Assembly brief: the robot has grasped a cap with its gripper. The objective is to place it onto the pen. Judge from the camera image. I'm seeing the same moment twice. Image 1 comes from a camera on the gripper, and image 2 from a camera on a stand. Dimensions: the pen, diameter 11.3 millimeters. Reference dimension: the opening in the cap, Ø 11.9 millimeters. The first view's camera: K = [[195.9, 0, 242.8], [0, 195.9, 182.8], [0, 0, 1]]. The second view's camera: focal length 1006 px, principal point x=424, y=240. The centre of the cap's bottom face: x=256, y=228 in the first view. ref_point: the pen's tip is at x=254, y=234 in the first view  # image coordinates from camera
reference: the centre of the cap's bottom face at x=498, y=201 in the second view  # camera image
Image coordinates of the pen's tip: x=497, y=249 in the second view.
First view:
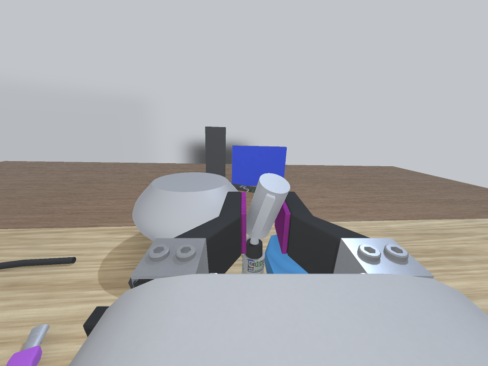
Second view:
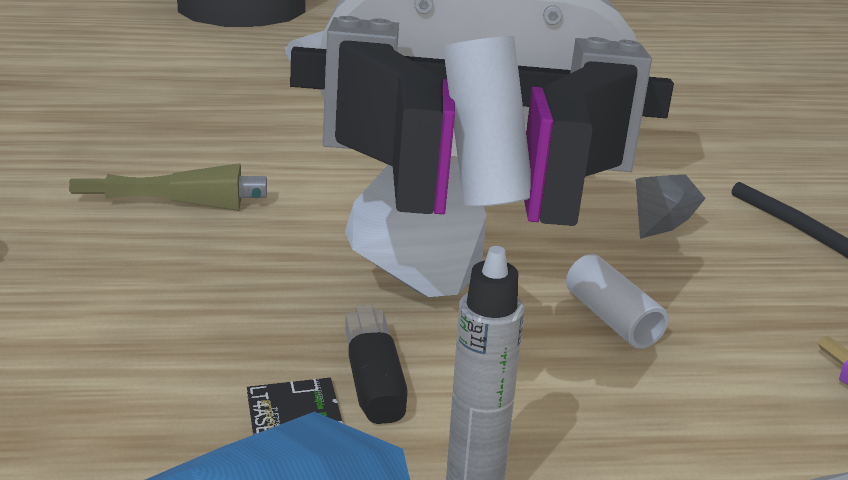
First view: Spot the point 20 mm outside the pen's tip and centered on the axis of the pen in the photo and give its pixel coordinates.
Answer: x=256, y=204
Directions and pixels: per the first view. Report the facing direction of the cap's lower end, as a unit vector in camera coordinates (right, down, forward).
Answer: [-0.22, 0.77, 0.60]
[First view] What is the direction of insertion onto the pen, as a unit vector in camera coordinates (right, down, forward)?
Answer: [-0.03, 0.96, 0.28]
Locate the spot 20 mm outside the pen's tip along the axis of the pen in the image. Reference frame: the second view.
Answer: x=505, y=165
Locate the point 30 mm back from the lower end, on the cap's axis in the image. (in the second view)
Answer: x=481, y=61
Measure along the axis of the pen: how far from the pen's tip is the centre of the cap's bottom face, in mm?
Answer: 8.1 mm
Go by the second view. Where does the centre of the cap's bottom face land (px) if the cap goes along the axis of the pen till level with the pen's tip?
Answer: x=495, y=233
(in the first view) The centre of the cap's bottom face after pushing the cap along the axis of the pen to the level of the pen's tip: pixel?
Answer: x=255, y=240
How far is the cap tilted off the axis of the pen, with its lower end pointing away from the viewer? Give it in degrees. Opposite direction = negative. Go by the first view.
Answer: +21
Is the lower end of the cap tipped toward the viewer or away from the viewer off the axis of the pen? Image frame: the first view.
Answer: Away
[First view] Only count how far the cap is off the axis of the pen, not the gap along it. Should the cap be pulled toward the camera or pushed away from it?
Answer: pushed
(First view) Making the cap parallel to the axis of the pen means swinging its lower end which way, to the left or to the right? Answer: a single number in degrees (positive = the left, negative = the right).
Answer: -13
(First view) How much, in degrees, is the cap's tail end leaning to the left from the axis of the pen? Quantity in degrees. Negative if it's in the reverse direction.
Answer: -13
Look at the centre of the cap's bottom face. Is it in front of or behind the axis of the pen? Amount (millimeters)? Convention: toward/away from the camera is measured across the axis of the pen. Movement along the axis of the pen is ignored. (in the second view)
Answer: Behind, 7.0 mm
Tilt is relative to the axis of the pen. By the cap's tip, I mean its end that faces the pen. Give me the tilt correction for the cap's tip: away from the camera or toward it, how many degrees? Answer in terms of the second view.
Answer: Away from the camera, 21°
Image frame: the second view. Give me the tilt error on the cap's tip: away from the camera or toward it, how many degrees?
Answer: Toward the camera, 21°
